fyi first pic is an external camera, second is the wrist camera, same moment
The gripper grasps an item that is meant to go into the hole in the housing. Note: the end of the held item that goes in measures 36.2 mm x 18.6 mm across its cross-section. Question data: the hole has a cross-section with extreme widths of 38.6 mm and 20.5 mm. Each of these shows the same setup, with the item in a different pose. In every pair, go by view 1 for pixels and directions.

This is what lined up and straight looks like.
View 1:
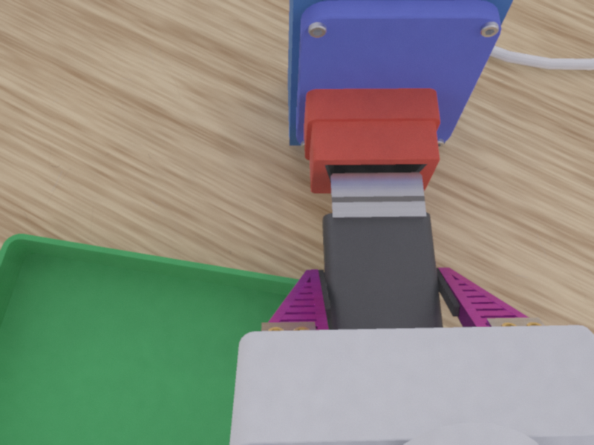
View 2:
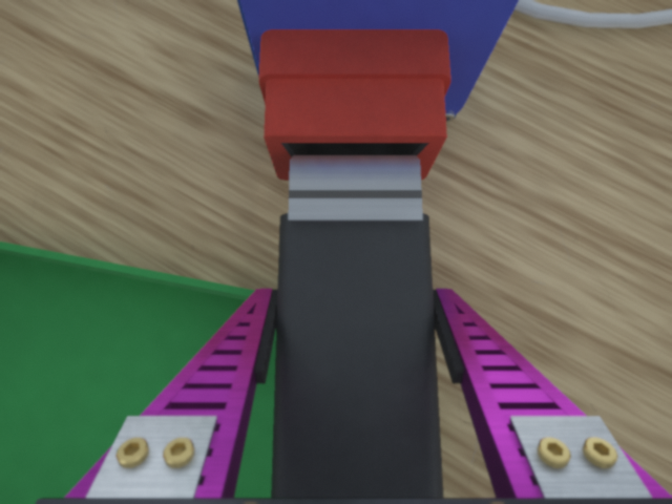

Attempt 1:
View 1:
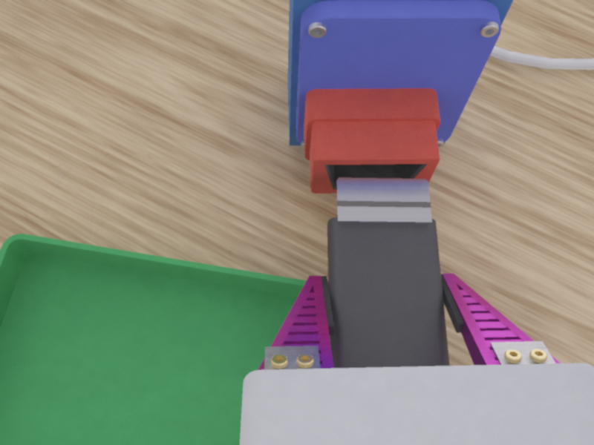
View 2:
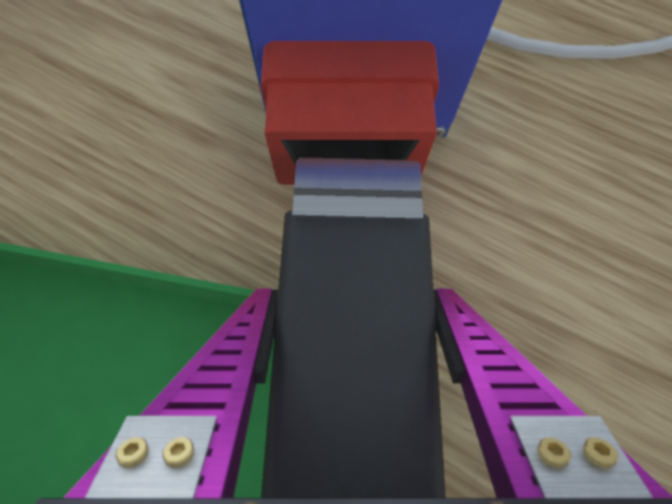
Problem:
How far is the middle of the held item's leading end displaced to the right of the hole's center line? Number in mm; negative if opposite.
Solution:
+2.3
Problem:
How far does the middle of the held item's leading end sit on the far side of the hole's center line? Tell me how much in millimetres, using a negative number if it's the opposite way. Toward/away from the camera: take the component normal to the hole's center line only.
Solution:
+0.5
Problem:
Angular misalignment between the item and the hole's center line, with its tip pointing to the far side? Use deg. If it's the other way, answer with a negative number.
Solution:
+2
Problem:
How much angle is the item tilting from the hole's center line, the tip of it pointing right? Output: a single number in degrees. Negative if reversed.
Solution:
+1
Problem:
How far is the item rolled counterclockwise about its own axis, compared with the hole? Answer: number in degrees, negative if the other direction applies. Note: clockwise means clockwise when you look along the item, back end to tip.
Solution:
0

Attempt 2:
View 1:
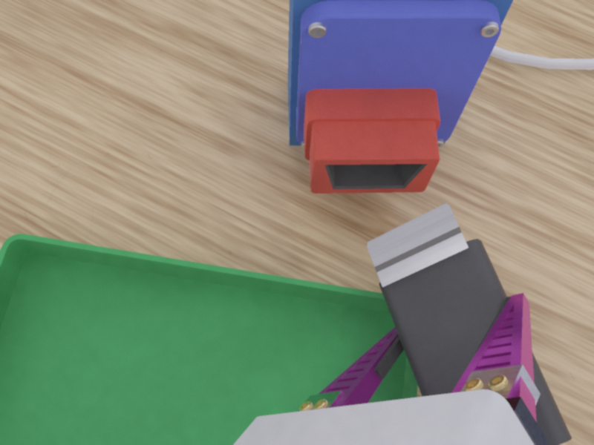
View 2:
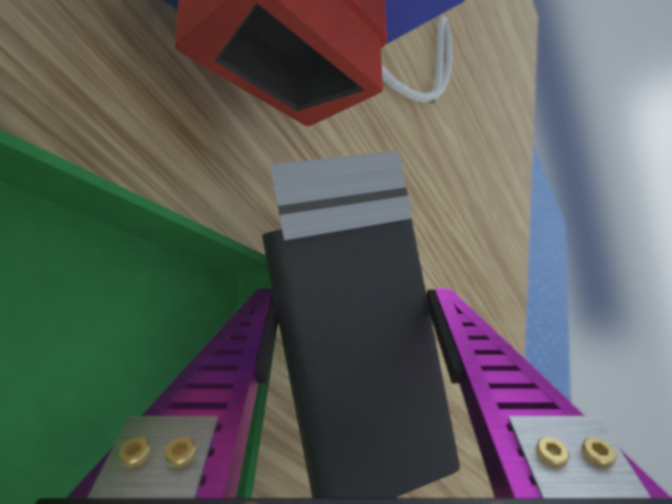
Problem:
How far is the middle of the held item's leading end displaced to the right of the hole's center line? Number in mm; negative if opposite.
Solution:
+14.6
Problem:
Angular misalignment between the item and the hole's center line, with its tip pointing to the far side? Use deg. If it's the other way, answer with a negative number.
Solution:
-4
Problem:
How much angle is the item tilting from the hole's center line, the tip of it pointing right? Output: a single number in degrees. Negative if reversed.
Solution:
-16
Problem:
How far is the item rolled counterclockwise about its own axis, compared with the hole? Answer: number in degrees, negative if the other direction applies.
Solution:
+33

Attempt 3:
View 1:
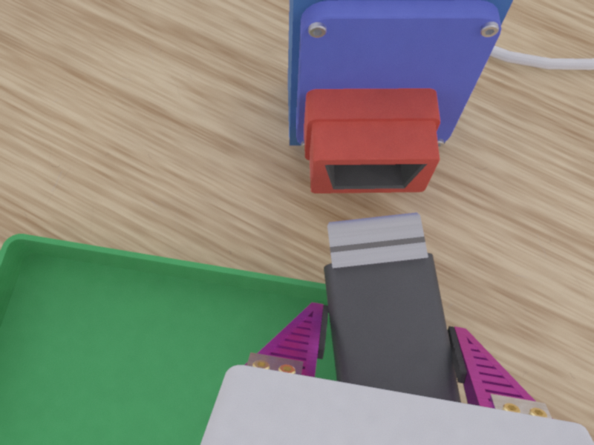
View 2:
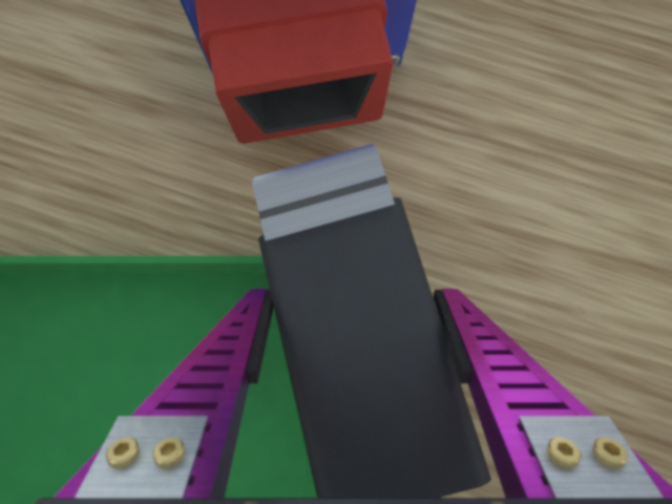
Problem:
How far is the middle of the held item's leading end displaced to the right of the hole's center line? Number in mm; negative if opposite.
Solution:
-1.7
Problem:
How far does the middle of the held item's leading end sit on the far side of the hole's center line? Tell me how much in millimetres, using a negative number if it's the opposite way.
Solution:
+2.4
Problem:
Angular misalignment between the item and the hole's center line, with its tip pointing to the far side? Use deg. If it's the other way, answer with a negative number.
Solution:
0
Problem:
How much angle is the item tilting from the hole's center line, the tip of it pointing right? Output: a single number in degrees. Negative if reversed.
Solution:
-4
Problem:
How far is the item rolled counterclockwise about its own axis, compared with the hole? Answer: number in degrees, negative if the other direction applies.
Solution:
+5

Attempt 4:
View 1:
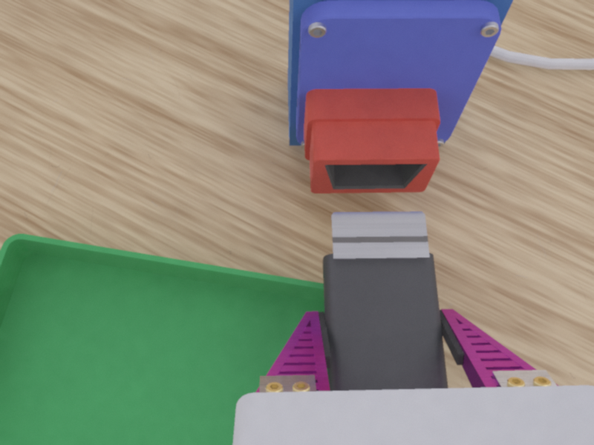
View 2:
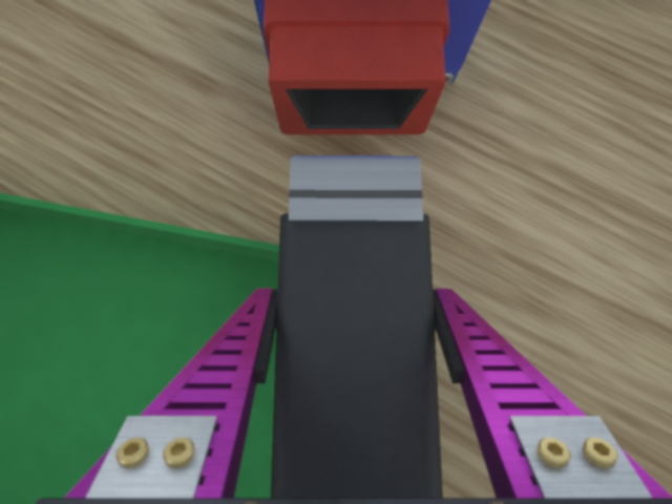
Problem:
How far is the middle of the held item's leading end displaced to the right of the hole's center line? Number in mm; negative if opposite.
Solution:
-0.5
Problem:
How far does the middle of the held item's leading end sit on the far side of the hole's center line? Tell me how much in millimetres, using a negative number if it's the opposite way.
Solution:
-0.1
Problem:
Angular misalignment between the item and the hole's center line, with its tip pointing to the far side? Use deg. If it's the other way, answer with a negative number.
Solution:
0
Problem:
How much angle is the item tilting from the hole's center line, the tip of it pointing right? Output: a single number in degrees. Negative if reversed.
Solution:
0
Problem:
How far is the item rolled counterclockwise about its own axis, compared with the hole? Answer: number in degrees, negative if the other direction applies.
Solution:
0
